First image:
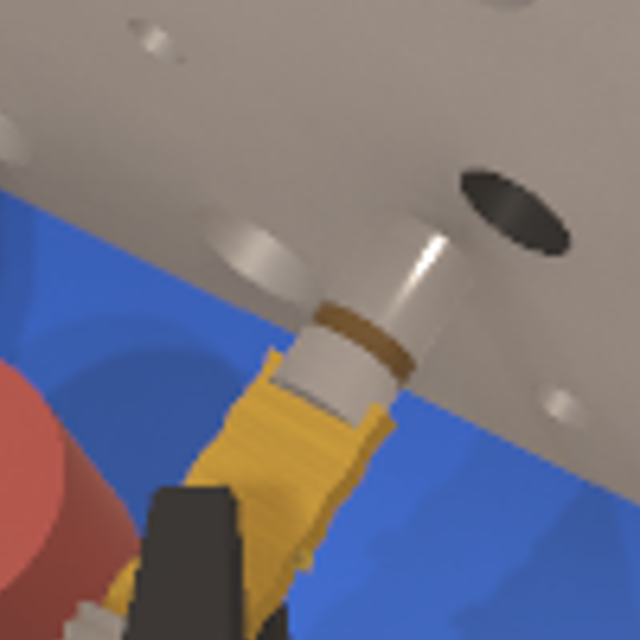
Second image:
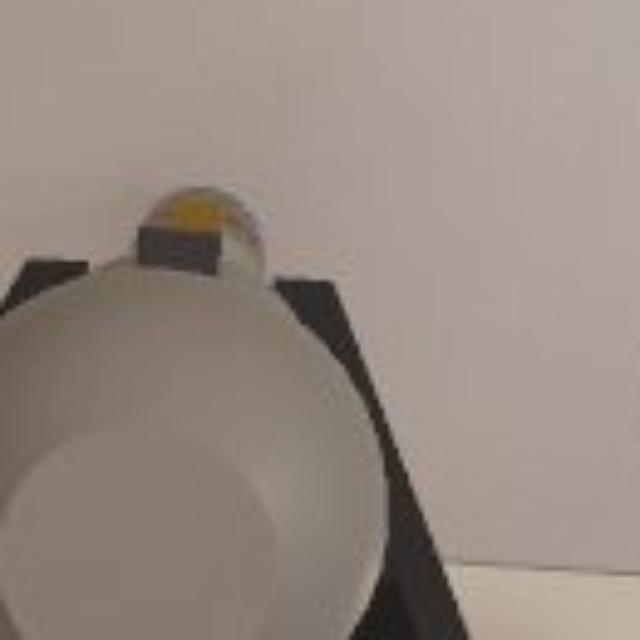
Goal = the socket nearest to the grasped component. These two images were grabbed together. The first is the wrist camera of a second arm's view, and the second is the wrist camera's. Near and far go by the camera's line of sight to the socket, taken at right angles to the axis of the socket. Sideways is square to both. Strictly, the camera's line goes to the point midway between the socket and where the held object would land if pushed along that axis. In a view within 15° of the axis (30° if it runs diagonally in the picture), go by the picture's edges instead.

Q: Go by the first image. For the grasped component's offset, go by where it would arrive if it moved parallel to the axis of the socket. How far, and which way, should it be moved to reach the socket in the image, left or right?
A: 5 mm right
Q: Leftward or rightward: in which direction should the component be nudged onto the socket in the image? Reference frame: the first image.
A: Rightward
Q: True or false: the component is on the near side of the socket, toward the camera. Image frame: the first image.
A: False
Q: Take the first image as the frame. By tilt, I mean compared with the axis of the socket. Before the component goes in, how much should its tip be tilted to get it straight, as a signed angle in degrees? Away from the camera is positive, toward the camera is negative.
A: +4°
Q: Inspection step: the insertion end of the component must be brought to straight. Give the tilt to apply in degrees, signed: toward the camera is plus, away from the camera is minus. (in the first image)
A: -4°
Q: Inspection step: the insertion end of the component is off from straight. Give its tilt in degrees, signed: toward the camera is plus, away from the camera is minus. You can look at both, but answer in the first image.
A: 4°
